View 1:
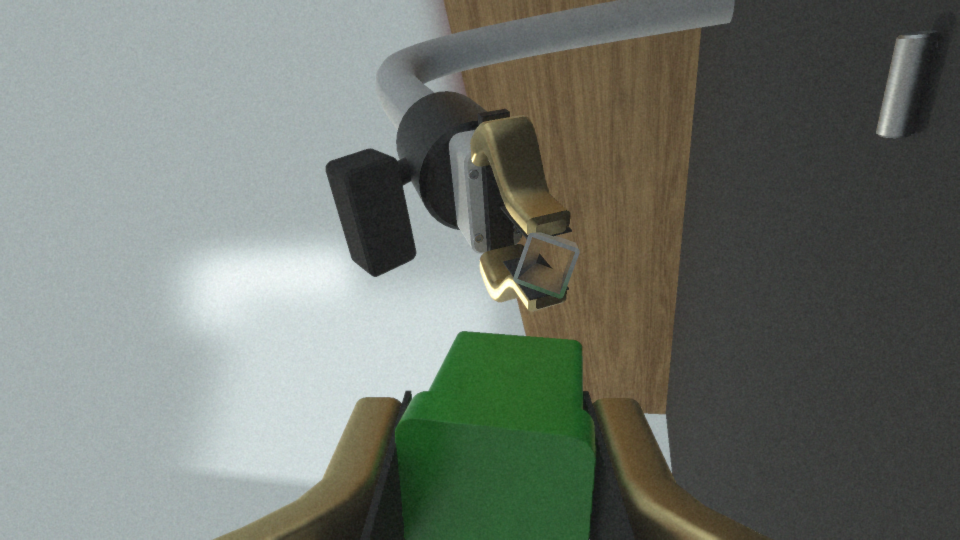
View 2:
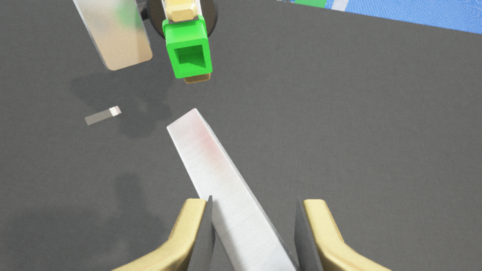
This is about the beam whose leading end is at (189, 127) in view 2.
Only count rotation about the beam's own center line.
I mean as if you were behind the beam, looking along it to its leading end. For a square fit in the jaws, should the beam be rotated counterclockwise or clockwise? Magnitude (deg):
clockwise, 17.2°

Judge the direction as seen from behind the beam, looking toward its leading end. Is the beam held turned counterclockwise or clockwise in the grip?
counterclockwise

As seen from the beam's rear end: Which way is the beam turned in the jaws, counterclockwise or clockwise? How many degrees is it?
counterclockwise, 17.2°
